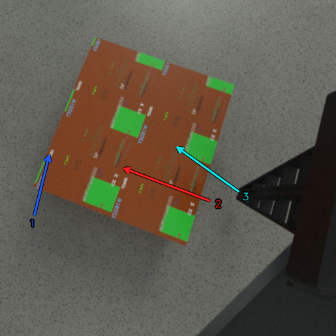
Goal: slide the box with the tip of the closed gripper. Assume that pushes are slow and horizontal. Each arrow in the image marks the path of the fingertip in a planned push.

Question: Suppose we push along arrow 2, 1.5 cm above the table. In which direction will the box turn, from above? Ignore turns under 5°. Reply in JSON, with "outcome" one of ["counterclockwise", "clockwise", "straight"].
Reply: {"outcome": "clockwise"}
